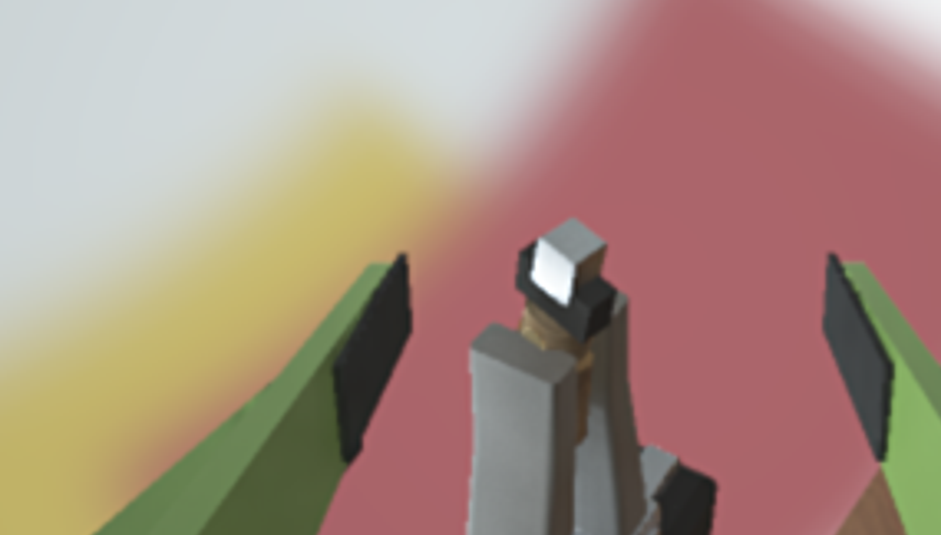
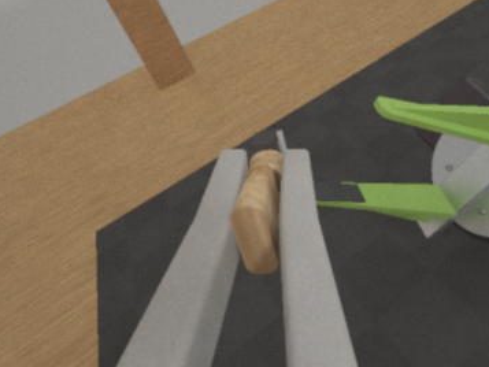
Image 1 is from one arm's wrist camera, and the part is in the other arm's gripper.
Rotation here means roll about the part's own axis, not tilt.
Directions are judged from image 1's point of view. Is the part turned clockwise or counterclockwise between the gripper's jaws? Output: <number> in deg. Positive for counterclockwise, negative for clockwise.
-12
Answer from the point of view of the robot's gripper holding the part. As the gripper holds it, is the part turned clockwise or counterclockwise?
counterclockwise
